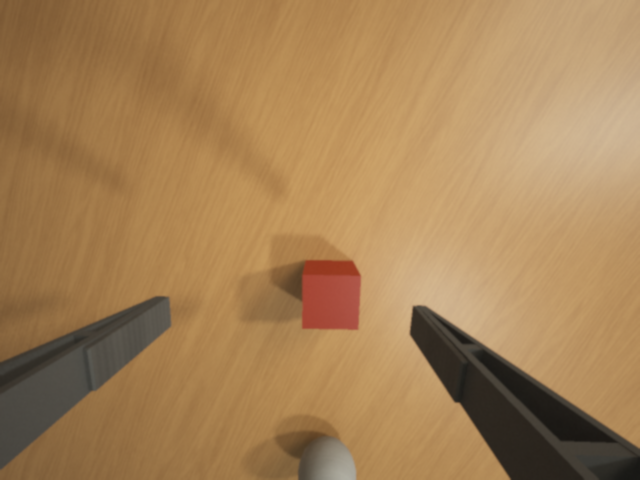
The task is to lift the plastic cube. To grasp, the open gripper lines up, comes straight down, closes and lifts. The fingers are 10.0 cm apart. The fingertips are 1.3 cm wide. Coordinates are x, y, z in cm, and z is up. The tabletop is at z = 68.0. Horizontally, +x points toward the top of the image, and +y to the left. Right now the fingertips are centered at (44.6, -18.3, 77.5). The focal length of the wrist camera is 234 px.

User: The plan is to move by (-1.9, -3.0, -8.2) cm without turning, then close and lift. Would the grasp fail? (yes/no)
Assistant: no
